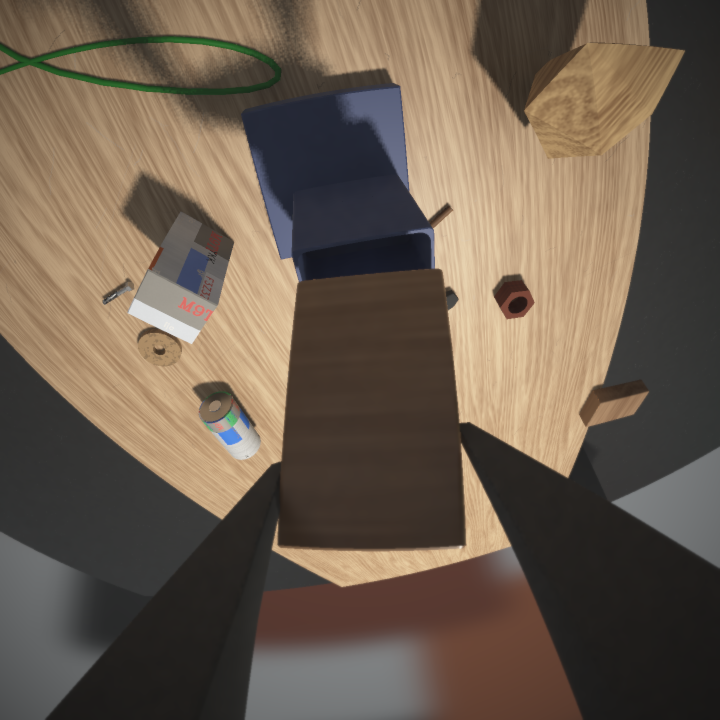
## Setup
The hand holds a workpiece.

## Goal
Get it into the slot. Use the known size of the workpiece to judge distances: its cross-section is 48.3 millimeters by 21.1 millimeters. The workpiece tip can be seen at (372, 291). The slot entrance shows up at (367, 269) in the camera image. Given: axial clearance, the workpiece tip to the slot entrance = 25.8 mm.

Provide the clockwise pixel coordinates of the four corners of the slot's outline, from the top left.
(295, 254), (430, 230), (431, 284), (309, 306)
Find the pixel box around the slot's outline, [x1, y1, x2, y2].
[295, 230, 431, 306]
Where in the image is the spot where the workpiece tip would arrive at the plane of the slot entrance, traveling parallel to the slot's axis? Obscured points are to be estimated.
(362, 254)
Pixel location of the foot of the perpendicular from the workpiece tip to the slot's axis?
(377, 307)
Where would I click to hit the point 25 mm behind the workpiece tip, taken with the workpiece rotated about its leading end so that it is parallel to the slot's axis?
(385, 340)
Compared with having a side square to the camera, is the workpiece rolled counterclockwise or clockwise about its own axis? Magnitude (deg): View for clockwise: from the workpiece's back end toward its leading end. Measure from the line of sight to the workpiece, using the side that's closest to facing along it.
8° counterclockwise
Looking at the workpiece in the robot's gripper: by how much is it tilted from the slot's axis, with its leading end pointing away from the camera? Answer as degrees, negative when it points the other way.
-17
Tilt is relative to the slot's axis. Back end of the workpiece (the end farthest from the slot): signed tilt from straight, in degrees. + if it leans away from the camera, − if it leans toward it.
17°
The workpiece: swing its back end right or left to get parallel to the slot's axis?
Right
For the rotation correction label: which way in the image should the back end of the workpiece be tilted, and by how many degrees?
Right, 12°
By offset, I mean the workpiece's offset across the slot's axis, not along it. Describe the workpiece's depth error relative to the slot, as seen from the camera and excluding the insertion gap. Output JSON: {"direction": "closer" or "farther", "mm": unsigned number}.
{"direction": "closer", "mm": 8}
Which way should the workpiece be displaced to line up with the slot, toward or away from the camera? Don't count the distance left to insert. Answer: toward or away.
away
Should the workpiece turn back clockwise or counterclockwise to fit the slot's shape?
clockwise
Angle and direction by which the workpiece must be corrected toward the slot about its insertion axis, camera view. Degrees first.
3° clockwise
